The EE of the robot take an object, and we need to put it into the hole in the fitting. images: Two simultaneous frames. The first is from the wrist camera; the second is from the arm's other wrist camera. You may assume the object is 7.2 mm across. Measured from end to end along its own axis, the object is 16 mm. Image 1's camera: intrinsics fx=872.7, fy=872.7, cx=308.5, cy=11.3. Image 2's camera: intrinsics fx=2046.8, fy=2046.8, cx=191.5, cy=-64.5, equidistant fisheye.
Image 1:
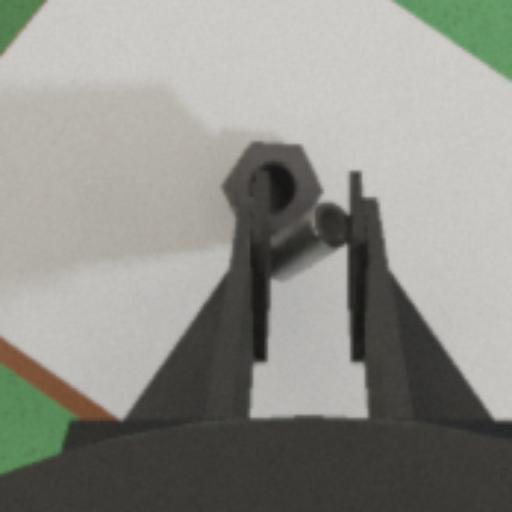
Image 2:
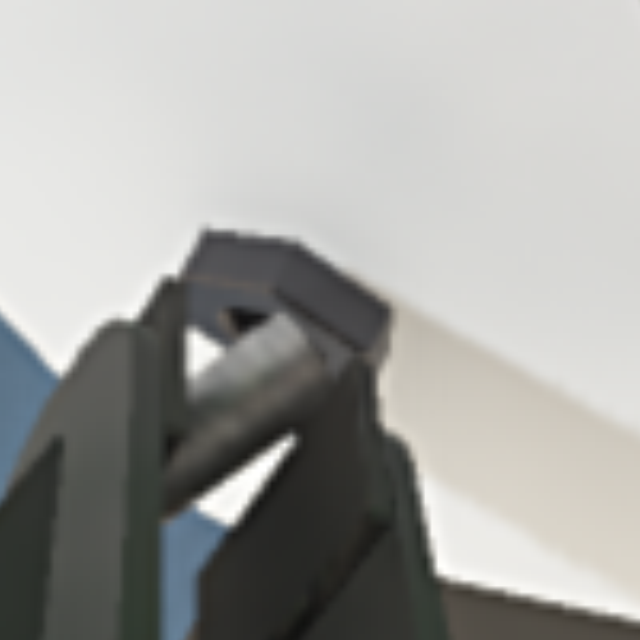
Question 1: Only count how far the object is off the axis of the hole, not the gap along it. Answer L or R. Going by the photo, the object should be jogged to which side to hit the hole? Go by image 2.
L
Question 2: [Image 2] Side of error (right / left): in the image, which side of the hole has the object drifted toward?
Right
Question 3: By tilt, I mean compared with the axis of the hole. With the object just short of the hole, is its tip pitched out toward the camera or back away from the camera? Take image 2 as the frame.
Out toward the camera
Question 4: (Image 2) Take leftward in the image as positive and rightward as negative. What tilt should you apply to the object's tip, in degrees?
27°
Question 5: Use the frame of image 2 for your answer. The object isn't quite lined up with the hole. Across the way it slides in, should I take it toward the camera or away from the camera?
away
